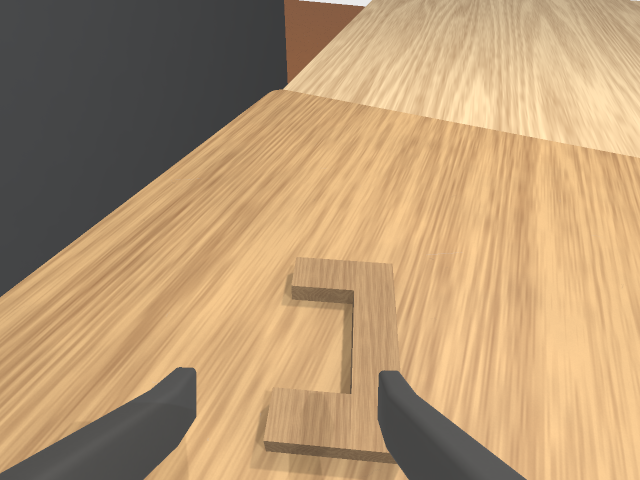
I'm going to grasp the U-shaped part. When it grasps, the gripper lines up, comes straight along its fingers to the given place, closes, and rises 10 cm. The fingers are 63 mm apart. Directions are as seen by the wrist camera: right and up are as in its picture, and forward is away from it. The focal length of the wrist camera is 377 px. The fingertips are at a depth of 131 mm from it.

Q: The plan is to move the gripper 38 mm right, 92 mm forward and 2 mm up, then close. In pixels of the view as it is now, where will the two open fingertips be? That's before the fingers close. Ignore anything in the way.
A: (312, 327) and (418, 328)

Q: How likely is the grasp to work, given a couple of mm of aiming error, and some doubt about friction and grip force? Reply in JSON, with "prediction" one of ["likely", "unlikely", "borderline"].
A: {"prediction": "likely"}

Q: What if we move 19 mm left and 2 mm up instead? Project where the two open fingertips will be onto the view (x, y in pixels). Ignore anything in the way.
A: (141, 387) and (323, 389)

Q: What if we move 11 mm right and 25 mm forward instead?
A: (243, 369) and (395, 371)

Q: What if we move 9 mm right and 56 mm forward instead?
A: (251, 348) and (378, 350)

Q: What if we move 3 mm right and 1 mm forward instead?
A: (206, 393) and (386, 395)

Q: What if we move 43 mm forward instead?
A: (227, 355) and (363, 357)

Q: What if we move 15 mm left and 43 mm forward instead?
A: (195, 356) and (332, 358)
